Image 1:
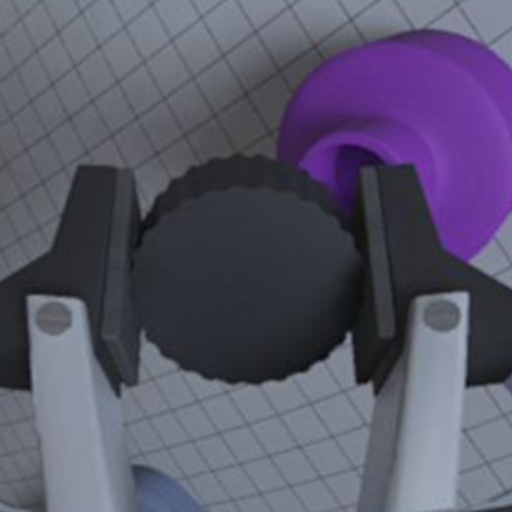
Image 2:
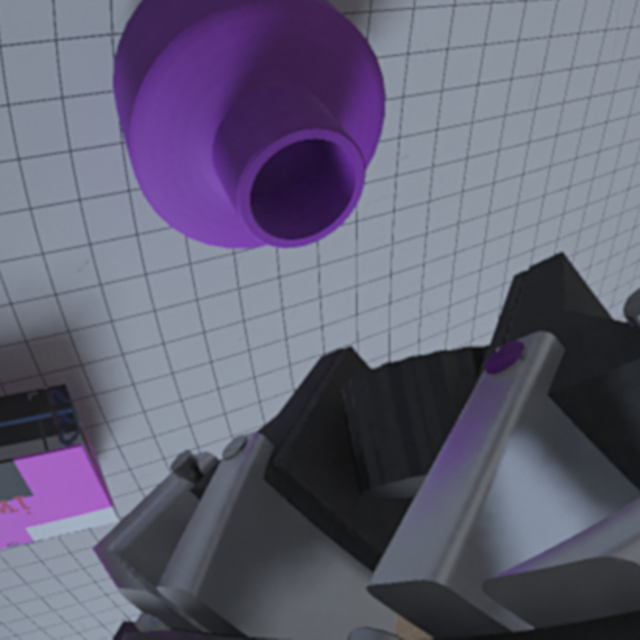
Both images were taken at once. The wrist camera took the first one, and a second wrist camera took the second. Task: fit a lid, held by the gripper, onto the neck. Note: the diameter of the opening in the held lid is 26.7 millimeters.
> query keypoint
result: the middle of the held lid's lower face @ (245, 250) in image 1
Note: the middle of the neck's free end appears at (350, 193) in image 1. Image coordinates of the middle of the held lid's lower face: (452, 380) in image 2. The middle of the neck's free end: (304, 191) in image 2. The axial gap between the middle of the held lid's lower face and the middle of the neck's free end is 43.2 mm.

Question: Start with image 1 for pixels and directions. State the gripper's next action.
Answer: Tilt the lid's rear end 32° to the left and 2° toward the top of the picture, pivoting on its leading end. Shift the lid 2.4 mm to the left and 4.1 mm toward the bottom of the picture. Then push it straight on.
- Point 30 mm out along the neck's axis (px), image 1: (275, 243)
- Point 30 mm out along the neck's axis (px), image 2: (390, 304)
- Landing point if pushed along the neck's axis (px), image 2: (314, 209)
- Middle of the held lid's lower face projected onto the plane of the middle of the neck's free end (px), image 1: (362, 175)
